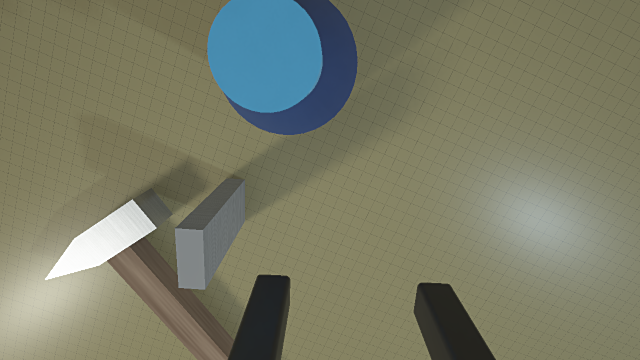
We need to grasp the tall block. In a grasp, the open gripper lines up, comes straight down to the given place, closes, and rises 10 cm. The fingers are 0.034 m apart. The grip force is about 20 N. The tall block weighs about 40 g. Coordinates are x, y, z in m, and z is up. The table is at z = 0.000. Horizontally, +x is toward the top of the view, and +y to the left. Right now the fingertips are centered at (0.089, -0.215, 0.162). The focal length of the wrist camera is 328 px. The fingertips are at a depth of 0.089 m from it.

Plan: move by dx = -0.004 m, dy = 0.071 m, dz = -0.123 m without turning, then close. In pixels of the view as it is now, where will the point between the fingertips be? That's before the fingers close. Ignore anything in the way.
(226, 178)

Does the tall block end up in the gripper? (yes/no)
no
